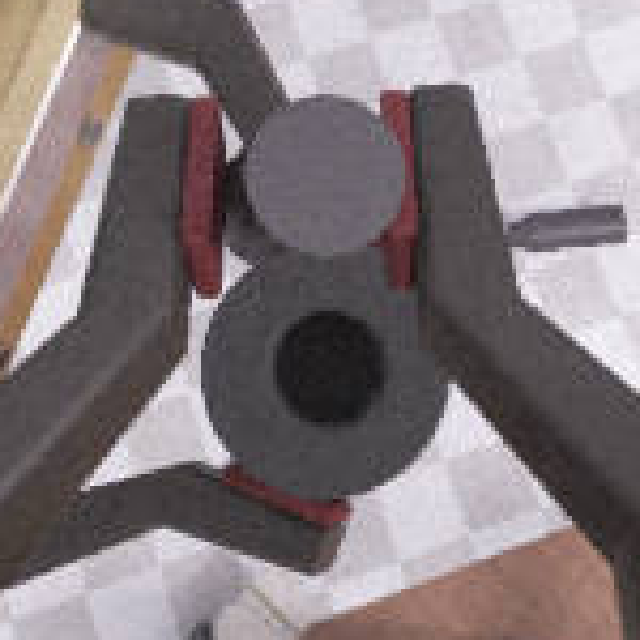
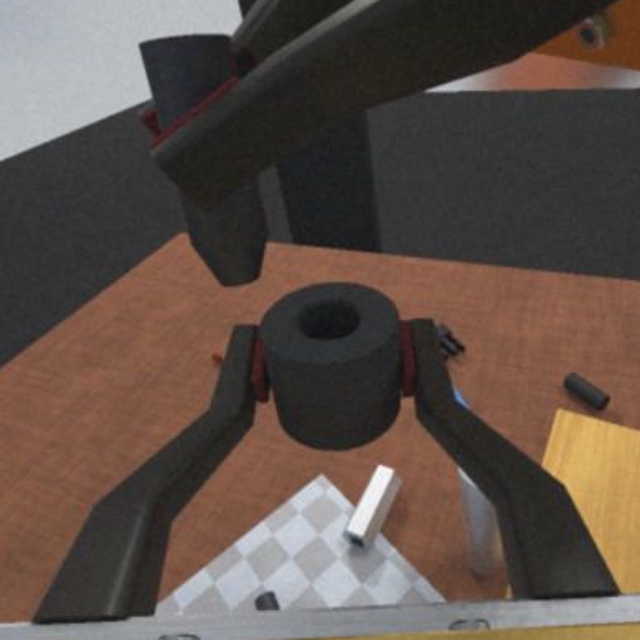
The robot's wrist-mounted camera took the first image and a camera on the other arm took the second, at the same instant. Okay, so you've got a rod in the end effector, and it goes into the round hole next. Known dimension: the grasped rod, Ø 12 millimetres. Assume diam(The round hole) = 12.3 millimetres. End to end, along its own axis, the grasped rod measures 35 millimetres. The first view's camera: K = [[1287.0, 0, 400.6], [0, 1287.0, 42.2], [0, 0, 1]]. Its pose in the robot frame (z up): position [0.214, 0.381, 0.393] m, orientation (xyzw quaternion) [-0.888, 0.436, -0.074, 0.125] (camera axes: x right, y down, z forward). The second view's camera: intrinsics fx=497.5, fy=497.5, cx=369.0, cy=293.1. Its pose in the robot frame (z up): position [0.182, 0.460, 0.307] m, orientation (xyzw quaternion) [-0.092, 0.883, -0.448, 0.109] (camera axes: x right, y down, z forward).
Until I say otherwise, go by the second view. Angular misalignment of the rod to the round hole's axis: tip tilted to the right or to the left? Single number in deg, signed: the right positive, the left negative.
1
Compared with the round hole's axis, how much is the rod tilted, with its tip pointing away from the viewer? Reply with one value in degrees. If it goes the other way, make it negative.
-12
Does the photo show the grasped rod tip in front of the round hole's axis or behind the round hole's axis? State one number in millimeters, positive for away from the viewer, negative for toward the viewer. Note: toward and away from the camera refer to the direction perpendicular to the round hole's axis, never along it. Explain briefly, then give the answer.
Tip at [240, 279], round hole at [329, 318]
Gap along the axis ≈ 16.7 mm
Pushed straight in, it lands at [258, 357]
Its miss has a component of 26.5 px toward the viewer
Scale that way ≈ 3.22 px/mm
Offset = 26.5 / 3.22 = 8.2 mm
Answer: -8.2
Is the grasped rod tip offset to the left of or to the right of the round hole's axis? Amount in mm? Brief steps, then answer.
Tip at [240, 279], round hole at [329, 318]
Gap along the axis ≈ 16.7 mm
Pushed straight in, it lands at [258, 357]
Its miss has a component of 76.6 px to the left
Scale that way ≈ 5.34 px/mm
Offset = 76.6 / 5.34 = 14.3 mm
Answer: 14.3 mm left
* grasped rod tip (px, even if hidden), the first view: [265, 211]
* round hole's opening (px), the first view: [326, 367]
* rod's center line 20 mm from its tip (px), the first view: [296, 192]
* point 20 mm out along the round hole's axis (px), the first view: [320, 372]
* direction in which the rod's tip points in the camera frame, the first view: [-0.23, 0.20, 0.95]
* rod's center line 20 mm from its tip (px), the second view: [211, 152]
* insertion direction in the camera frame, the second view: [0.05, 0.83, 0.55]
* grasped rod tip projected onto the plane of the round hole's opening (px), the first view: [276, 225]
